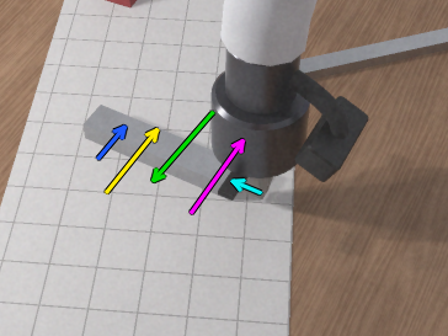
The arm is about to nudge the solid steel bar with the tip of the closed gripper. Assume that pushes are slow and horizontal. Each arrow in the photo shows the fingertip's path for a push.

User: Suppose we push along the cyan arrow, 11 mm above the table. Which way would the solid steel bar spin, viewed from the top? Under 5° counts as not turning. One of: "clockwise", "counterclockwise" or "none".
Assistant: none
